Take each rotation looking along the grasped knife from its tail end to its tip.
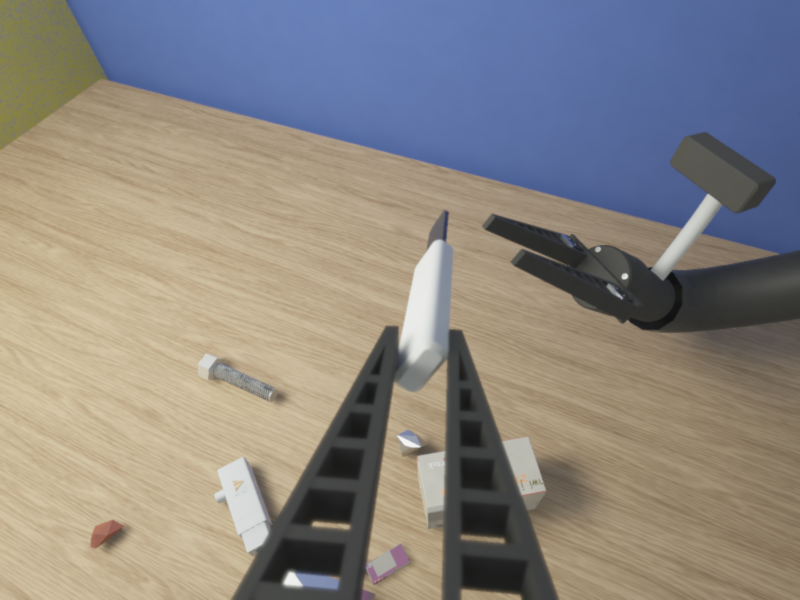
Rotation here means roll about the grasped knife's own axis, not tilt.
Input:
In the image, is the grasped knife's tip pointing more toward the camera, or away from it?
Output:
away
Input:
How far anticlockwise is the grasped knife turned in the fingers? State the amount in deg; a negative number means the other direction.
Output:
-30.8
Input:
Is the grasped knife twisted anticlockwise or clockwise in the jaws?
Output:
clockwise
